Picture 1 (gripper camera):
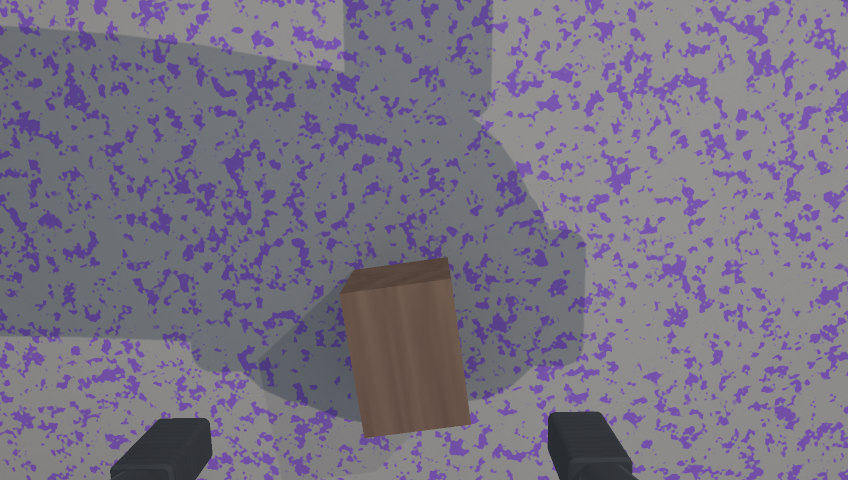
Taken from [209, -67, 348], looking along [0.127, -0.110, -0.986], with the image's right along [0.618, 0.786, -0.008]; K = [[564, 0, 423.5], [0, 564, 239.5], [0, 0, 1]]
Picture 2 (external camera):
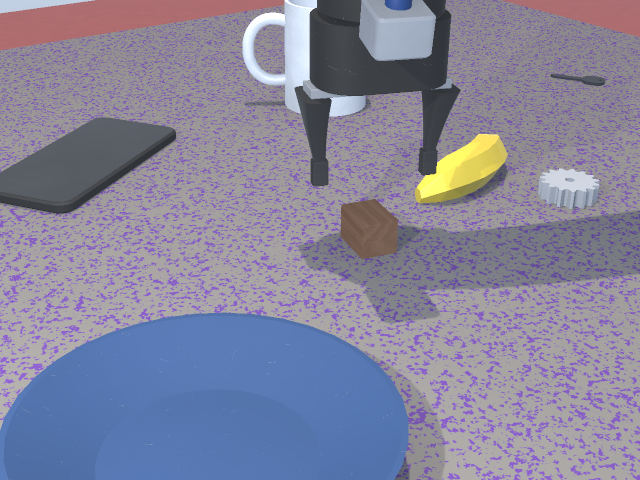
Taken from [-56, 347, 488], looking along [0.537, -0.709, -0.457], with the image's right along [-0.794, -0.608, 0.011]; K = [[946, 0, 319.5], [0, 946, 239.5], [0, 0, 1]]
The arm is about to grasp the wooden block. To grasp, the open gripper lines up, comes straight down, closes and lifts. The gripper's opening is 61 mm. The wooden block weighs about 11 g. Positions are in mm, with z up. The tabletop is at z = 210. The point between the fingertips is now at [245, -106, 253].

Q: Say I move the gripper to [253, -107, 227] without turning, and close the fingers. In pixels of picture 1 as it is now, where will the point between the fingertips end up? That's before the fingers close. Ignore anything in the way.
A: [408, 405]

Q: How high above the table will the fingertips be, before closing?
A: 17 mm

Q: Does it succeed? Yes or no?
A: Yes
